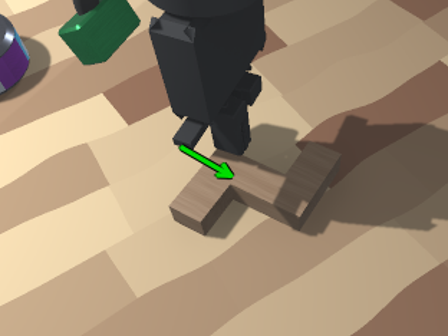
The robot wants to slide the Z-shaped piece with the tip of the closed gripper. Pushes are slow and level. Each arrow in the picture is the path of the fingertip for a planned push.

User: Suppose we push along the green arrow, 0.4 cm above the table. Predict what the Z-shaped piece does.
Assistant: It slides along with almost no turn.

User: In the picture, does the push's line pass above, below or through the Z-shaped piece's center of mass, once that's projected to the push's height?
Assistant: Through it

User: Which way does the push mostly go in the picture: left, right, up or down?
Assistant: right

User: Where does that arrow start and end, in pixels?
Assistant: From (181, 147) to (230, 175)
